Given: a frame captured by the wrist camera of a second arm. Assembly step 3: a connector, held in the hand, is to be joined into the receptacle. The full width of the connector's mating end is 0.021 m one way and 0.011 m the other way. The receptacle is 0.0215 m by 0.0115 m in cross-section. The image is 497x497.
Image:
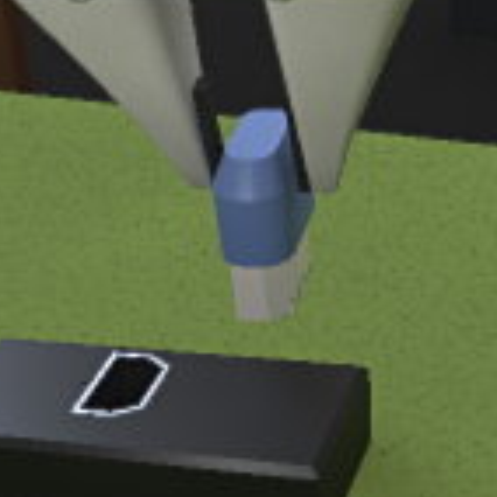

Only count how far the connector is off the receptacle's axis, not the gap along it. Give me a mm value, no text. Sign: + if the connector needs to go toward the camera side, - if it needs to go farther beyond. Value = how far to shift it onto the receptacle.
24.4
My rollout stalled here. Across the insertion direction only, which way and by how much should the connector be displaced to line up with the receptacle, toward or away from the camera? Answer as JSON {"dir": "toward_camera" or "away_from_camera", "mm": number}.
{"dir": "toward_camera", "mm": 24.4}
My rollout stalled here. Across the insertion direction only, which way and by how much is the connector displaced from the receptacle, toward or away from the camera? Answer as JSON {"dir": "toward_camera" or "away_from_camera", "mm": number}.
{"dir": "away_from_camera", "mm": 24.4}
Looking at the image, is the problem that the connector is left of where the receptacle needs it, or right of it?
It's right of it.
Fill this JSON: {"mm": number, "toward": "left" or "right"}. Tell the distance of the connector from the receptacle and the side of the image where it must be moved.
{"mm": 32.6, "toward": "left"}
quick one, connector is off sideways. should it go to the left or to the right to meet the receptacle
to the left
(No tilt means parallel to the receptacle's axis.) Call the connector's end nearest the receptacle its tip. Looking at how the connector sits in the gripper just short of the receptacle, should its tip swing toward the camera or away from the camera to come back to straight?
Its tip should swing 7.9° toward the camera.
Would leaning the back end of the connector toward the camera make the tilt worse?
Yes
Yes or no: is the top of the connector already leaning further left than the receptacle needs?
yes
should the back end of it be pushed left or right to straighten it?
right
